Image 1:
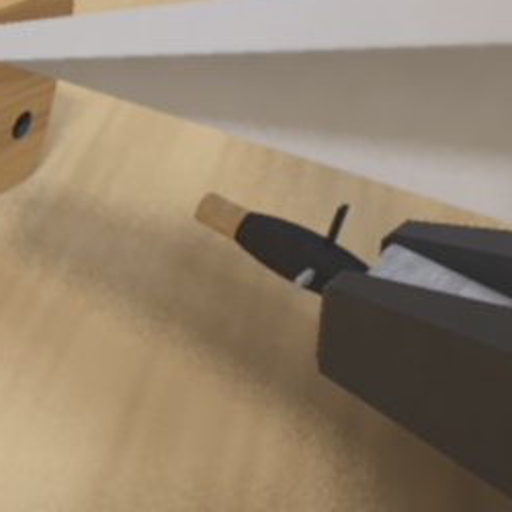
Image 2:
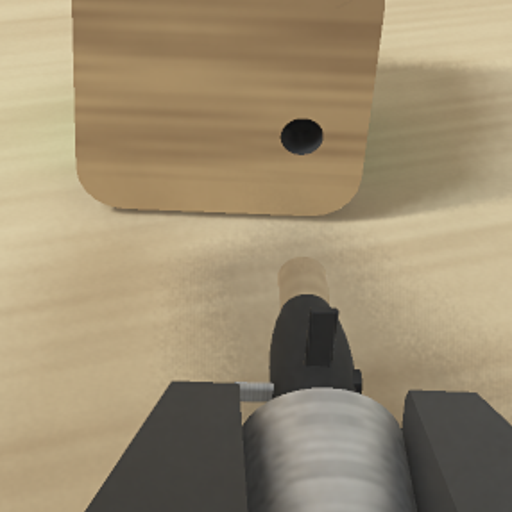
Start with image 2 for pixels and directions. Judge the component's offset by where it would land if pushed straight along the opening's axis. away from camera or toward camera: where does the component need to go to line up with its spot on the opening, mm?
away from camera, 3.7 mm

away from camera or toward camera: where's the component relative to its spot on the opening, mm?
toward camera, 3.7 mm

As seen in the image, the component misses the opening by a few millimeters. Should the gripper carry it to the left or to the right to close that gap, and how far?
To the right, 1.9 mm
